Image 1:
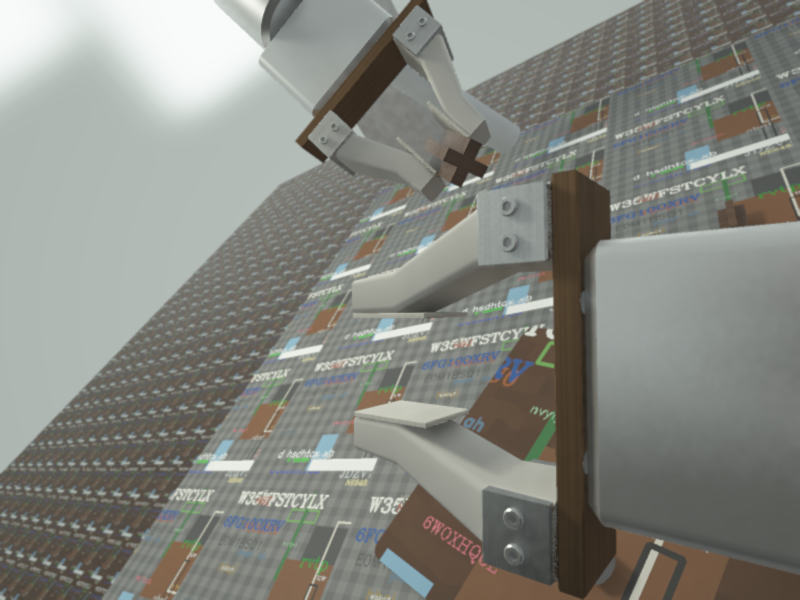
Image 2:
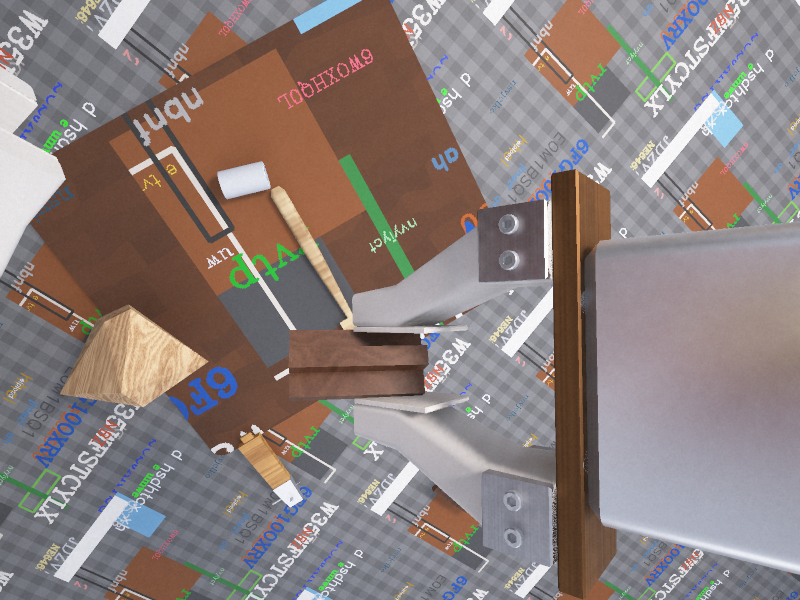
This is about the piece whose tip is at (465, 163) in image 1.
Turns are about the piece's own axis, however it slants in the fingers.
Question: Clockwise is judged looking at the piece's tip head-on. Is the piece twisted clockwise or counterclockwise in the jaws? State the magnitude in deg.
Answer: counterclockwise, 19°
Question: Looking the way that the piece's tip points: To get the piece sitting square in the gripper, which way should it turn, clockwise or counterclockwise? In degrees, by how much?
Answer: counterclockwise, 19°
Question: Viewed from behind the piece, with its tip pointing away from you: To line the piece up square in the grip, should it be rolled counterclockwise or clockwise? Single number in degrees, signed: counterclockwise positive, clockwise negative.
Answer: +19
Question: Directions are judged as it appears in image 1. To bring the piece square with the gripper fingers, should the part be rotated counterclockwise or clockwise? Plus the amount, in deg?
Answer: clockwise, 19°
